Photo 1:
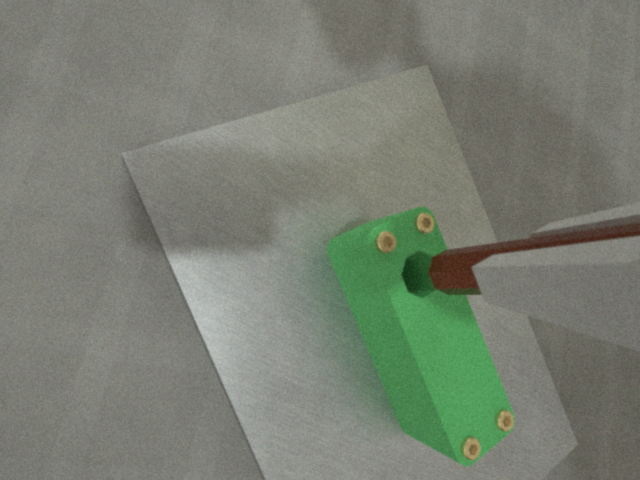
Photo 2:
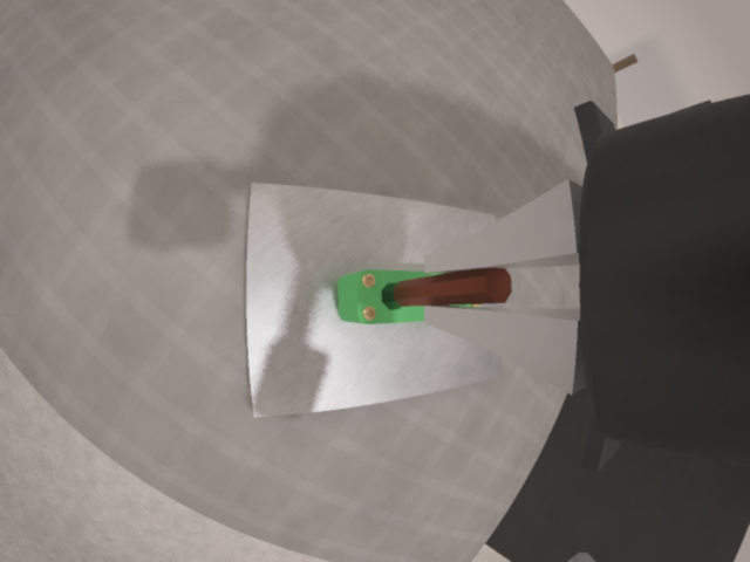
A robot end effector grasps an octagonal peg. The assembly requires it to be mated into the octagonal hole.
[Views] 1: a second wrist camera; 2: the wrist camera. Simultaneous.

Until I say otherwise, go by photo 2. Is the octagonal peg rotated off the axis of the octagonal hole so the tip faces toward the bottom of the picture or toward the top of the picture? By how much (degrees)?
Down, 0.5°
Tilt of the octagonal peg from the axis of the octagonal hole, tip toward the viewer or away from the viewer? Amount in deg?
Away, 0.5°
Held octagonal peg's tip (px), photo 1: (446, 272)
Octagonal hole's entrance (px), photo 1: (421, 274)
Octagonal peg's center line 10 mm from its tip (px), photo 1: (471, 270)
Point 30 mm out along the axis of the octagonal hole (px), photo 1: (496, 270)
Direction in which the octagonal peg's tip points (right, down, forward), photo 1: [-0.38, 0.12, 0.92]
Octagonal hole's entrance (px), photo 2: (394, 295)
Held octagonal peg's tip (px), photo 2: (404, 293)
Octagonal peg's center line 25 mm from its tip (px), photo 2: (435, 290)
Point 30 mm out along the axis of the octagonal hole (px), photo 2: (427, 293)
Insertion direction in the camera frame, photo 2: [-0.42, 0.08, 0.90]
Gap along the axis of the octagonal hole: 10.9 mm
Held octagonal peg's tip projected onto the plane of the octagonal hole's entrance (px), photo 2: (394, 294)
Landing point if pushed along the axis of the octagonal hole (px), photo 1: (423, 273)
